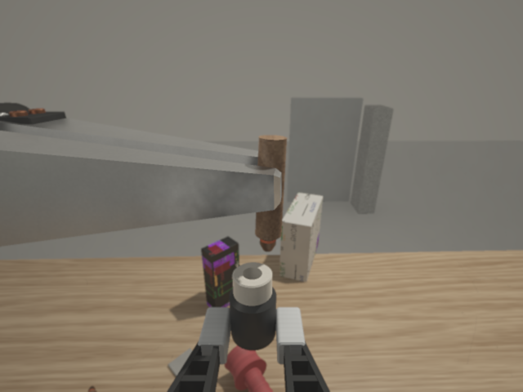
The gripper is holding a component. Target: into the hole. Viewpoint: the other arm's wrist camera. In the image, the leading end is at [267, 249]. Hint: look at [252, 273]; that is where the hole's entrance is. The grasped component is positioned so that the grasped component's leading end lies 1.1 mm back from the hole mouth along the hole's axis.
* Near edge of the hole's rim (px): [252, 279]
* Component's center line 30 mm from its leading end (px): [271, 167]
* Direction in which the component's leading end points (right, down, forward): [-0.04, 0.93, 0.36]
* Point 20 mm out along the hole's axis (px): [251, 217]
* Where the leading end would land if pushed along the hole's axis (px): [267, 252]
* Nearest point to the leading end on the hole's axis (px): [252, 270]
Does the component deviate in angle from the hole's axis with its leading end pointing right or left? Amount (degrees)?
Left, 2°
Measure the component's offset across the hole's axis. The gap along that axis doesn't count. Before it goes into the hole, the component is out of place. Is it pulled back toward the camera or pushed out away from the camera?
Pushed out
